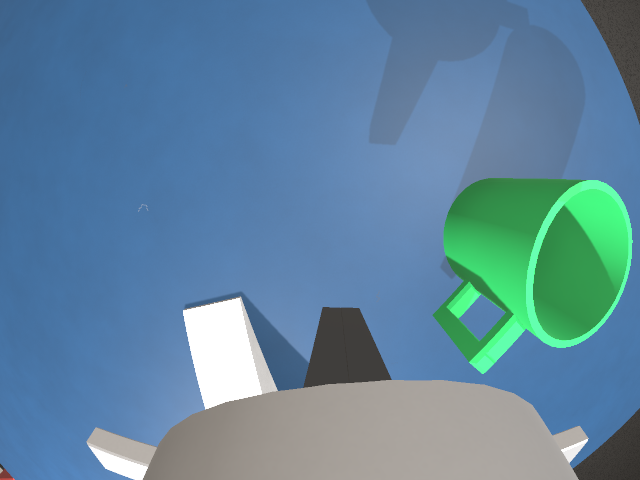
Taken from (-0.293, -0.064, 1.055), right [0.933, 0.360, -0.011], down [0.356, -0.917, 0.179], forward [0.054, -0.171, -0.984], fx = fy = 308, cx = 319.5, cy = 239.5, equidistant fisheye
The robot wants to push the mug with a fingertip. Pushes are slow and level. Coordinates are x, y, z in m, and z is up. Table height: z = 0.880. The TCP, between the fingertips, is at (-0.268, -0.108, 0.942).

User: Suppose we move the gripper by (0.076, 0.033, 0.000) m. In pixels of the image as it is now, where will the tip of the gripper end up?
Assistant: (520, 298)

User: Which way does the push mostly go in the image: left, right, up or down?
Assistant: right

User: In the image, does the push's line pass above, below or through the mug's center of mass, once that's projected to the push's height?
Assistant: Below it

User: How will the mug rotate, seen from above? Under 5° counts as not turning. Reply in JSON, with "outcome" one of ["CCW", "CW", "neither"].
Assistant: {"outcome": "CCW"}

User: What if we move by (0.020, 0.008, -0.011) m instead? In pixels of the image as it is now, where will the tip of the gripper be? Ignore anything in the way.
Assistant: (389, 301)

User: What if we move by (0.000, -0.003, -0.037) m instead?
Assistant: (334, 290)

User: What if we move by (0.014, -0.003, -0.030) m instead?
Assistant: (359, 304)

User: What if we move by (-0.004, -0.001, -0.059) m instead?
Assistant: (327, 271)
